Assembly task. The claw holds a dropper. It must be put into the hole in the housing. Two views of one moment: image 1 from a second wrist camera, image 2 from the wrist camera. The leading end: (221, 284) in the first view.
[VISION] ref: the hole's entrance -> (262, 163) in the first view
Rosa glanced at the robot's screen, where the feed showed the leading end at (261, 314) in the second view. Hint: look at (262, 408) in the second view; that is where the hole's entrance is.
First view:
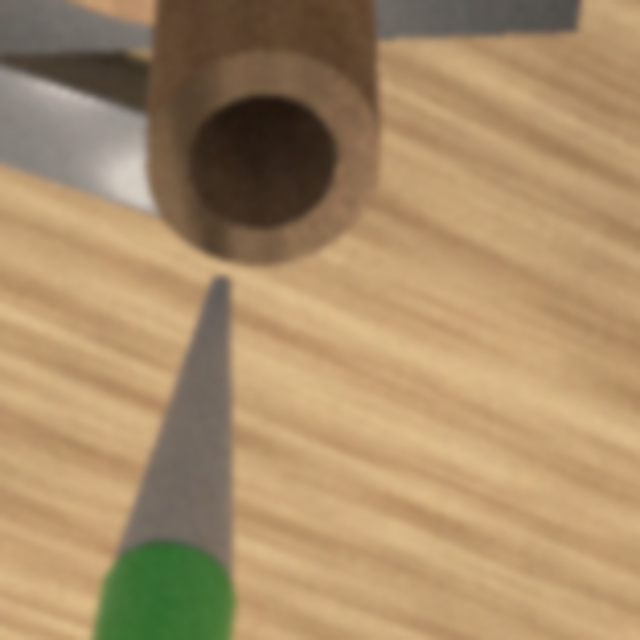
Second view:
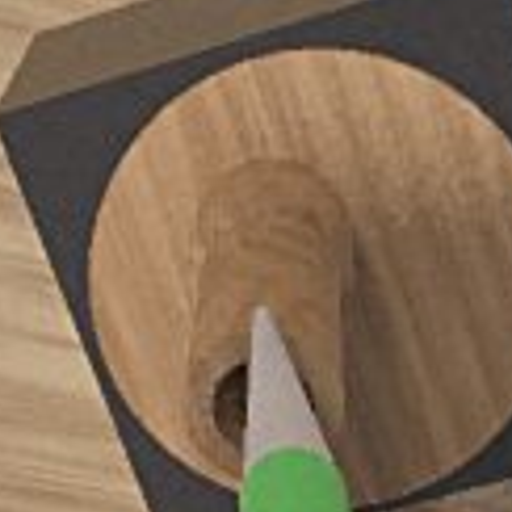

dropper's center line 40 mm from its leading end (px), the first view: (171, 580)
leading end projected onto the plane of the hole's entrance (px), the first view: (221, 282)
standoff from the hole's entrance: 0 mm
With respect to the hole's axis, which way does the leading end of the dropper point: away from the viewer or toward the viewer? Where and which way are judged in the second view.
toward
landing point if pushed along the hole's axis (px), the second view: (262, 313)
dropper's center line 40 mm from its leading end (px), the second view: (291, 485)
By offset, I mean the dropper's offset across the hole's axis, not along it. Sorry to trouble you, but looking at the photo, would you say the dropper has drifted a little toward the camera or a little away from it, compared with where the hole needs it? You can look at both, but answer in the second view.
toward
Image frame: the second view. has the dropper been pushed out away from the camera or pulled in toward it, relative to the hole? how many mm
pulled in toward the camera, 12 mm
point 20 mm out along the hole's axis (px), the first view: (260, 318)
